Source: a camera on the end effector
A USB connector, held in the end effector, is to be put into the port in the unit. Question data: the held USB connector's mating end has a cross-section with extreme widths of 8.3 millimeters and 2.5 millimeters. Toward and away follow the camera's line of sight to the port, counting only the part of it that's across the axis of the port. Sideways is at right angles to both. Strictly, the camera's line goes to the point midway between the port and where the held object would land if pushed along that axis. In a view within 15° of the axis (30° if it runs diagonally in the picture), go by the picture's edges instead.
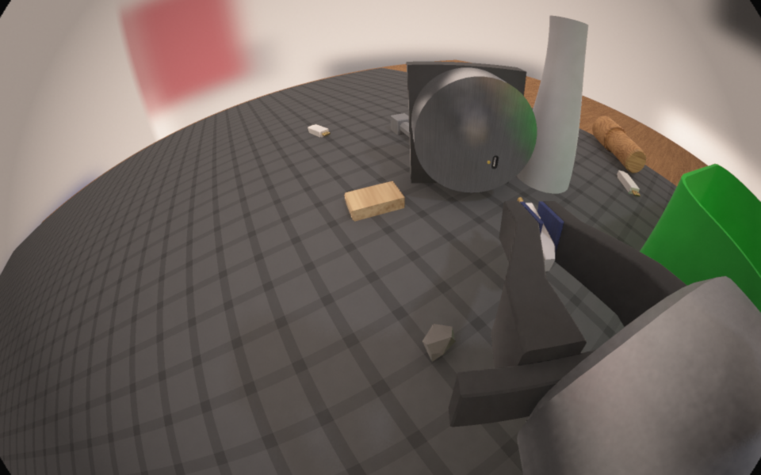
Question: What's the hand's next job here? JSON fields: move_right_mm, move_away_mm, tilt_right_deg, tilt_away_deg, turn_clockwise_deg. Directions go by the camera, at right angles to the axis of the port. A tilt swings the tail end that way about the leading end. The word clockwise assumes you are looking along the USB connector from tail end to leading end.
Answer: {"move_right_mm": -0.2, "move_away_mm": -0.1, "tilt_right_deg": 0, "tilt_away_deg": 0, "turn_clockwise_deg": 1}
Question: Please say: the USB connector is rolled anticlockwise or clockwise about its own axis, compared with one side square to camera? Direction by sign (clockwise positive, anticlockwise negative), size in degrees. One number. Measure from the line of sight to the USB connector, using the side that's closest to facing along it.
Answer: 35
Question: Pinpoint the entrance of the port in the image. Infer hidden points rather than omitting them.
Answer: [495, 162]
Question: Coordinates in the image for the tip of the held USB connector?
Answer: [518, 203]
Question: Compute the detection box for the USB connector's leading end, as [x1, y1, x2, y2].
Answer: [515, 197, 521, 209]
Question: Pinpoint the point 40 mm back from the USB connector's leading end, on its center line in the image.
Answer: [546, 263]
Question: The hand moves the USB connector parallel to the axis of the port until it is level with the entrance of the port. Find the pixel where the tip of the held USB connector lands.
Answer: [495, 162]
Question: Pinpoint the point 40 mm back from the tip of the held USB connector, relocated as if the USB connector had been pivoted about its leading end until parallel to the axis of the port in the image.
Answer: [546, 263]
